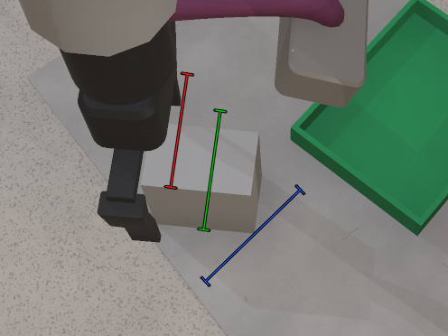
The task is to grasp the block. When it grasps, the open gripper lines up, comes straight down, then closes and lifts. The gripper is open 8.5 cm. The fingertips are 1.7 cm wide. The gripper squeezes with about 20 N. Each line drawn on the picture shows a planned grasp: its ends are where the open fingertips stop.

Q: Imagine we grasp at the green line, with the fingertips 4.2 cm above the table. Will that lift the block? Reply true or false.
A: true
